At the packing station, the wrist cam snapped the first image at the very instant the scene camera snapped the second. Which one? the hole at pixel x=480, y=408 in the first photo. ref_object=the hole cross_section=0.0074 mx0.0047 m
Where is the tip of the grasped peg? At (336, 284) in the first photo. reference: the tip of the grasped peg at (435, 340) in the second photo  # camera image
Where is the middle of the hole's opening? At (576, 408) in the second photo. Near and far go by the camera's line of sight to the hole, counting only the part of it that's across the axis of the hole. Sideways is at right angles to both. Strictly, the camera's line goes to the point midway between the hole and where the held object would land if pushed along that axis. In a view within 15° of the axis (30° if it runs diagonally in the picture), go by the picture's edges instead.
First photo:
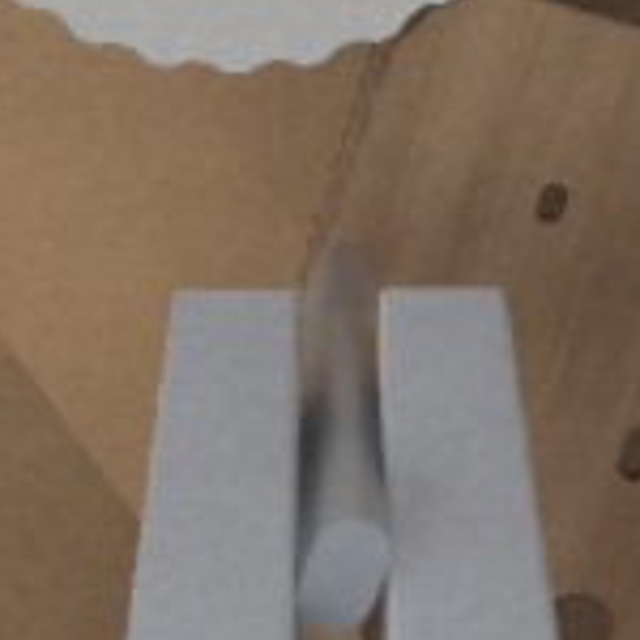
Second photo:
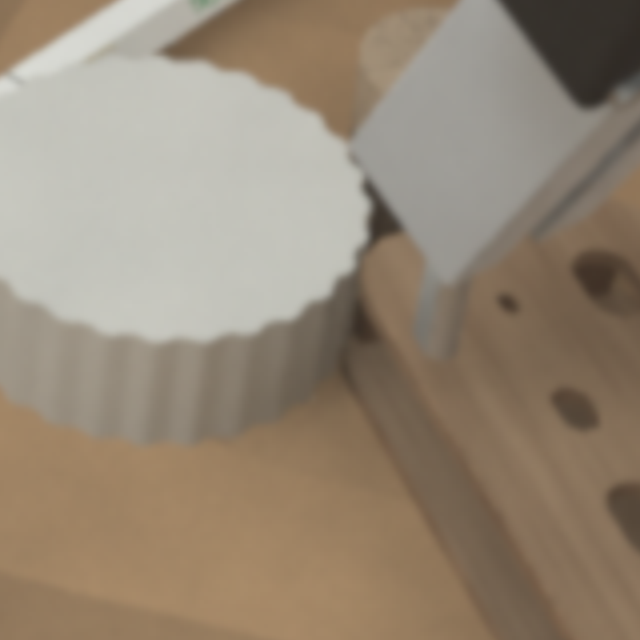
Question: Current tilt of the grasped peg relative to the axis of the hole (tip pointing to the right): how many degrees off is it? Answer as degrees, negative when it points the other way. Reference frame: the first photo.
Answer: 0

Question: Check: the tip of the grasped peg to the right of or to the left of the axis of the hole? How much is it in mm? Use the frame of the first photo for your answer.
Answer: left, 10.7 mm

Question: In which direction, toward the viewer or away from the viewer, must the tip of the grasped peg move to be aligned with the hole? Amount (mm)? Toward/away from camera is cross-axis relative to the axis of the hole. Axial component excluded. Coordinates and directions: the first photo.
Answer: away, 14.8 mm

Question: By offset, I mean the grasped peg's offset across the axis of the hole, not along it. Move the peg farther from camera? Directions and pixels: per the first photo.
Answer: Yes

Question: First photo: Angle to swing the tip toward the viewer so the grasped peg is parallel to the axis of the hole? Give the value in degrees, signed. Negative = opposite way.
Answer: 1

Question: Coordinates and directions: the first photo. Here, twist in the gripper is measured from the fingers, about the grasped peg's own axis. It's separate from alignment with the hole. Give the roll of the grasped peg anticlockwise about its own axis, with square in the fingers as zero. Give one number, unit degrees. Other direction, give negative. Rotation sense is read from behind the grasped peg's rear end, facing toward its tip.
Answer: -20
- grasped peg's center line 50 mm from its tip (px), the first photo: (342, 542)
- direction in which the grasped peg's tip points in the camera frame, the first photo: [-0.01, -0.26, 0.96]
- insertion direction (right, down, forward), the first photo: [-0.01, -0.28, 0.96]
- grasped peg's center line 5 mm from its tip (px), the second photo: (440, 311)
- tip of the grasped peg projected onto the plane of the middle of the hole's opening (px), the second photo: (426, 379)
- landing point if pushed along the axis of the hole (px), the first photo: (335, 257)
